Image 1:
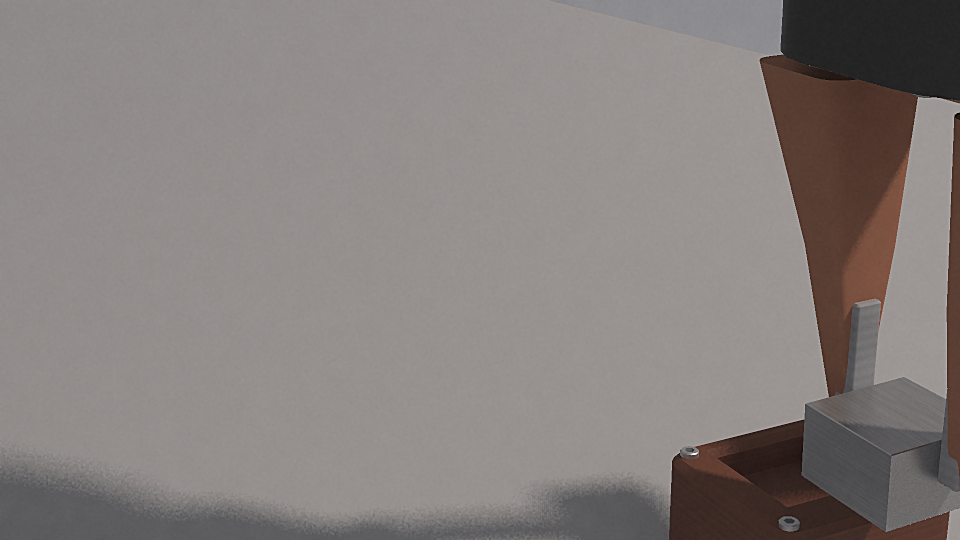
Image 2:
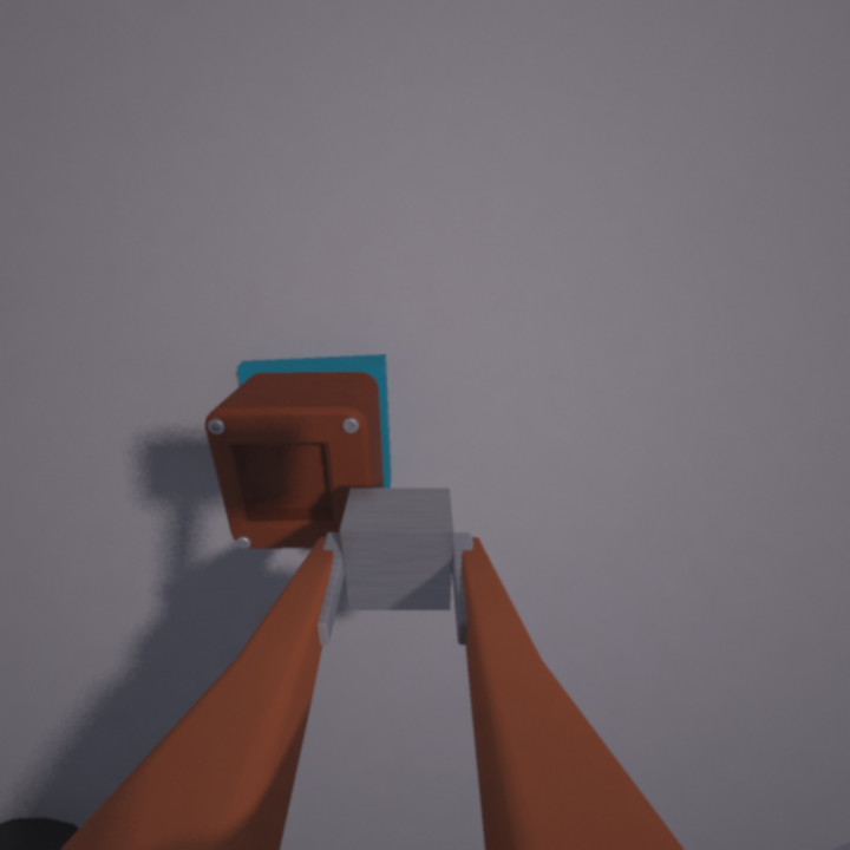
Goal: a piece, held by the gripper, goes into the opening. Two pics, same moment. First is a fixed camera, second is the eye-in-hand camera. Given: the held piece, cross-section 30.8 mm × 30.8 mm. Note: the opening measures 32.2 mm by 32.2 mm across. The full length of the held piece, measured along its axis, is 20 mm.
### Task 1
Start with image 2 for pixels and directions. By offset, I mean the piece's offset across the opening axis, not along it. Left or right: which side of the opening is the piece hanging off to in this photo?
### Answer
right
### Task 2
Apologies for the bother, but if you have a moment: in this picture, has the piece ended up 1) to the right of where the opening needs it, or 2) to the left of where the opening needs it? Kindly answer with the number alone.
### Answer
1
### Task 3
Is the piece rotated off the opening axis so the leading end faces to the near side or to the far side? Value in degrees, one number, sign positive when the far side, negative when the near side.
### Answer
-2
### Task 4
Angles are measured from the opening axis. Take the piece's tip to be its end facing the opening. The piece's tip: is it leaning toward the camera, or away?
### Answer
toward
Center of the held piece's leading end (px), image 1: (892, 488)
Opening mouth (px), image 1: (799, 463)
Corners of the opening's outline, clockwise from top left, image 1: (716, 451), (808, 428), (885, 475), (788, 502)
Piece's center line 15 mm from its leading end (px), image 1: (896, 432)
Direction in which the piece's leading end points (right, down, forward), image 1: [0.03, 0.94, 0.35]
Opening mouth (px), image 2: (282, 487)
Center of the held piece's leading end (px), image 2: (400, 526)
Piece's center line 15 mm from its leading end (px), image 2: (398, 560)
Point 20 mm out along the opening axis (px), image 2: (263, 523)
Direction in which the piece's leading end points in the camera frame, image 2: [0.00, -0.45, 0.89]
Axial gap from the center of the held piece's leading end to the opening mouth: 14 mm
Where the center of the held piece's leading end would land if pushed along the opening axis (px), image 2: (402, 501)
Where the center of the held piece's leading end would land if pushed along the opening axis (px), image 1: (887, 539)
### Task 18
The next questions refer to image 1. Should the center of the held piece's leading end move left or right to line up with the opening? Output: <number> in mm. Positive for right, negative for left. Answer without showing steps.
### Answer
-24
